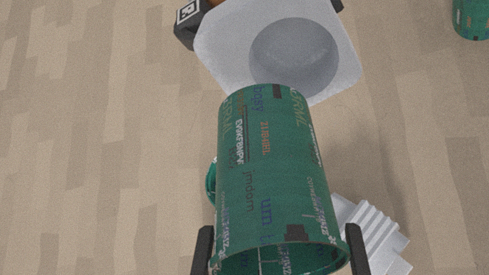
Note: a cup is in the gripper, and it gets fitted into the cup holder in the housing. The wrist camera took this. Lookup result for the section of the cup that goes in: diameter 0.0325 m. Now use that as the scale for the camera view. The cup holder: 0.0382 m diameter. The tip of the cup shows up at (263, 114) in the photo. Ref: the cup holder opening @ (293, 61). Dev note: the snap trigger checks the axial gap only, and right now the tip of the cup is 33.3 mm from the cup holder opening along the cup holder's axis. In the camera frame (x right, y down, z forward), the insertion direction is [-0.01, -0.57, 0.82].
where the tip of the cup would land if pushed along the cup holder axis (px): (265, 71)
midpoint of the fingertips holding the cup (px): (279, 228)
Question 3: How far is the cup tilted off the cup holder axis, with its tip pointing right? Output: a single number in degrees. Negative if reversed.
-5.0
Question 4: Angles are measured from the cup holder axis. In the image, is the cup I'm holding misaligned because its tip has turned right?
No
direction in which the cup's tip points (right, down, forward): [-0.11, -0.80, 0.58]
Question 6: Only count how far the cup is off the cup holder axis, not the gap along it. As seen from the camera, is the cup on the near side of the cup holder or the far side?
far
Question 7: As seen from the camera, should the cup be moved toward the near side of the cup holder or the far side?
near
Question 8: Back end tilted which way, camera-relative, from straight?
Away from the camera.
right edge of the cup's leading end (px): (308, 109)
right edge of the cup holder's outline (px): (338, 60)
